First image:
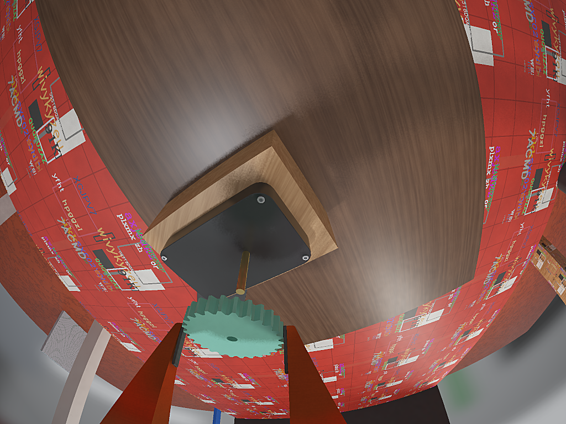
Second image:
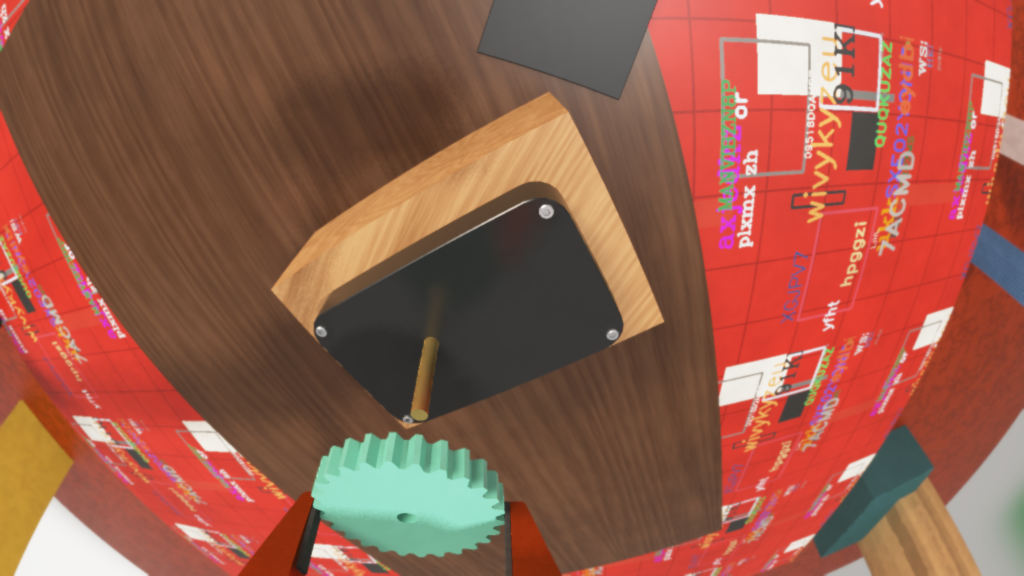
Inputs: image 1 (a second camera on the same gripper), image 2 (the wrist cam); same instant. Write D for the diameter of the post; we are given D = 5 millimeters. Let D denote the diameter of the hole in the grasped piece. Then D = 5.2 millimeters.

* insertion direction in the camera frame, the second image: [-0.03, -0.53, 0.84]
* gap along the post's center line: 24 mm
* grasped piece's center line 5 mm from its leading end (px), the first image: (232, 333)
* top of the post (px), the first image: (240, 291)
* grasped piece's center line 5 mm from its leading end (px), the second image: (408, 507)
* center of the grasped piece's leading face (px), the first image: (234, 324)
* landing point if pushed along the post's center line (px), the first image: (239, 288)
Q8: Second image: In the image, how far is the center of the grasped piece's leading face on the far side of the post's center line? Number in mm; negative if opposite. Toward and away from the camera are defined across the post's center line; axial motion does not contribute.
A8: 3
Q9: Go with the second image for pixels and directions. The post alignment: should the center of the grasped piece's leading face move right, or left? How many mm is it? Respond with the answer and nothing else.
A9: left, 1 mm
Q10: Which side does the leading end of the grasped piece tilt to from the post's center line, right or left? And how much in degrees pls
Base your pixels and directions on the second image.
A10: left, 1°
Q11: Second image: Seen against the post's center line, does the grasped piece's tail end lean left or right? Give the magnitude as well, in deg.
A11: right, 1°
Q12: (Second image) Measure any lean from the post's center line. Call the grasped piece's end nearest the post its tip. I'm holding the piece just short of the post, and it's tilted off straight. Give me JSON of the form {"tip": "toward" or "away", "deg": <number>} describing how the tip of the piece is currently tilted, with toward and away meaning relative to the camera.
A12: {"tip": "away", "deg": 2}
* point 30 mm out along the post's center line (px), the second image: (405, 505)
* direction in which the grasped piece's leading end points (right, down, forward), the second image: [-0.06, -0.51, 0.86]
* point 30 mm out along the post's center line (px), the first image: (233, 338)
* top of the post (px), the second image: (419, 415)
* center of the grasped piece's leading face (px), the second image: (409, 491)
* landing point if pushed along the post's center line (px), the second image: (420, 422)
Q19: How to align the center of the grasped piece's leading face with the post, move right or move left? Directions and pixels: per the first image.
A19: right
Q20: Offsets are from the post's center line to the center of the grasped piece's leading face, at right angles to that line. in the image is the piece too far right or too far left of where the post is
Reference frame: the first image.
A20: too far left
